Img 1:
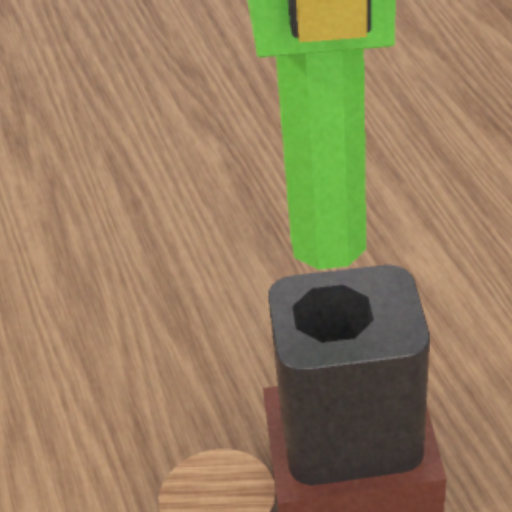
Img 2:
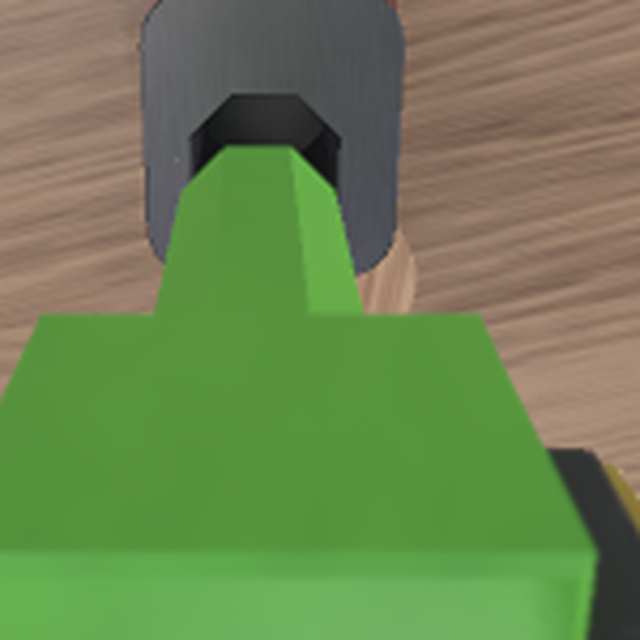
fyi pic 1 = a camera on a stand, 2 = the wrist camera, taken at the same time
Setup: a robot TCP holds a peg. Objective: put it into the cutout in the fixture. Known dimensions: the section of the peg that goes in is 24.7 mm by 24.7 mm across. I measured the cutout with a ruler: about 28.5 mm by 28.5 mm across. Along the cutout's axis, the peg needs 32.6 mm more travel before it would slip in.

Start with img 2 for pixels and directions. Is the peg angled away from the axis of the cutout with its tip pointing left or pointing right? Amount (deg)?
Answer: 0°

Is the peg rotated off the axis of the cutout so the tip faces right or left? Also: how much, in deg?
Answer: 0°
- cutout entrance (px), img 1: (332, 312)
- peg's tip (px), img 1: (328, 243)
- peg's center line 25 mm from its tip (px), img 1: (325, 185)
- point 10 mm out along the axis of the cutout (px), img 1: (331, 293)
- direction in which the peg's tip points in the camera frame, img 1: [-0.03, 0.66, 0.75]
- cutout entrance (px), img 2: (264, 168)
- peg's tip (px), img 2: (258, 221)
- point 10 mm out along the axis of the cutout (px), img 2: (264, 182)
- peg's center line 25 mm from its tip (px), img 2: (258, 274)
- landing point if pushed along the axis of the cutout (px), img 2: (258, 169)
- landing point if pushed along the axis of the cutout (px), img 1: (331, 310)
